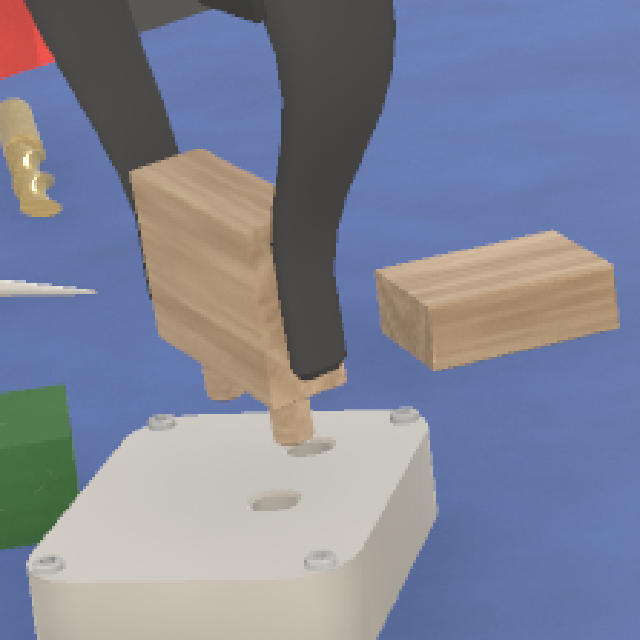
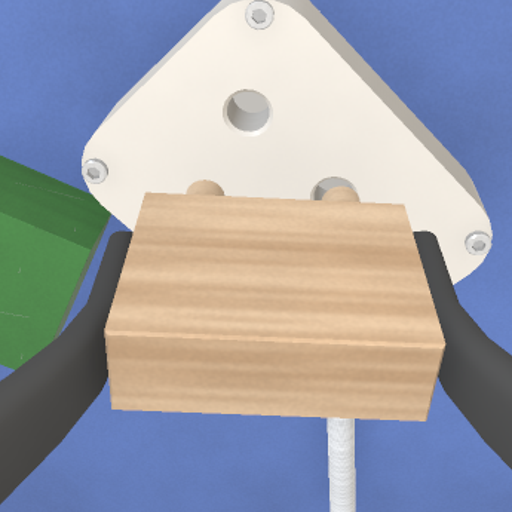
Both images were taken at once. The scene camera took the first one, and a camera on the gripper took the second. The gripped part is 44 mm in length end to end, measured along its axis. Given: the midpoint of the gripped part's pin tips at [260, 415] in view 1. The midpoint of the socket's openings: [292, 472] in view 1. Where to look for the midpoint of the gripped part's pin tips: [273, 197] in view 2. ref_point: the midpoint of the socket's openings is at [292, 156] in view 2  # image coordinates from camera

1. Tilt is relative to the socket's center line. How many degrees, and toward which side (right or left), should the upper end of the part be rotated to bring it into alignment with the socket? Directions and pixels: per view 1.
2.2° to the right
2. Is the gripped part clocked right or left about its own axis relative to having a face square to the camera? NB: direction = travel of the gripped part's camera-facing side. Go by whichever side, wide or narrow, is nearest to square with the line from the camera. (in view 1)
Right
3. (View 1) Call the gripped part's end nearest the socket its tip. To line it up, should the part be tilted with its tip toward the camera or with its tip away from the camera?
Tilt it 5.2° with its tip toward the camera.
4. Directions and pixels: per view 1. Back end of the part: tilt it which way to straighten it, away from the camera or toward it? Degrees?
Away from the camera, 5.2°
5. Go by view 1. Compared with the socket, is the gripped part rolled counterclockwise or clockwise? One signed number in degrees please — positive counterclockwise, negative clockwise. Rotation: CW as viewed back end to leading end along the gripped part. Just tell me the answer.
+42.9
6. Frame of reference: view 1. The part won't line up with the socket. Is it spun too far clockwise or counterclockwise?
It's spun 42.9° too far counterclockwise.
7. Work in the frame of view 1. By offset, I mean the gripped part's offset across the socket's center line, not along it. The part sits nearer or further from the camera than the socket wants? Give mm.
Further, 1.1 mm.
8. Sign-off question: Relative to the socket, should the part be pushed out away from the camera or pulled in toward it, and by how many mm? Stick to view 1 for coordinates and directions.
In toward the camera, 1.1 mm
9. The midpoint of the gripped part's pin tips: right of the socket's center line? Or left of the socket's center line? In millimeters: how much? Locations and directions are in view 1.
Left, 4.4 mm
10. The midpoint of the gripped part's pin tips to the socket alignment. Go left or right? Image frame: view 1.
Right
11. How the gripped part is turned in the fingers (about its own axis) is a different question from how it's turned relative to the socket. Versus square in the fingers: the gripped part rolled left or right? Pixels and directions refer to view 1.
Left
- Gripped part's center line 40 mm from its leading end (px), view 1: [225, 209]
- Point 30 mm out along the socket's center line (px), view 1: [272, 314]
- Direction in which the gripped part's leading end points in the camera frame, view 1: [0.13, 0.94, 0.31]
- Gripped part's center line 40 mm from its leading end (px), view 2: [273, 356]
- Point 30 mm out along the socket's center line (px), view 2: [285, 236]
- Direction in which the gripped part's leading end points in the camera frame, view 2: [0.00, -0.50, 0.86]
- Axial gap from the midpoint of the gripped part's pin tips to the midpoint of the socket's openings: 11.2 mm
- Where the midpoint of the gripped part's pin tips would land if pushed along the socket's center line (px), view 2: [276, 171]
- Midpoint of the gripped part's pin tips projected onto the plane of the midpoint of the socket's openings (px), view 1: [267, 473]
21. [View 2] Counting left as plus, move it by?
-2.8 mm
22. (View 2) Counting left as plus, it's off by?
2.8 mm
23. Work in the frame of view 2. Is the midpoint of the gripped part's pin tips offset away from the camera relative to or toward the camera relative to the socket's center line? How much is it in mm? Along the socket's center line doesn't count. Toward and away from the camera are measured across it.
Away, 3.6 mm
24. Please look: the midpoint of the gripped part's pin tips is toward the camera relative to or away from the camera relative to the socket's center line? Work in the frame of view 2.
Away
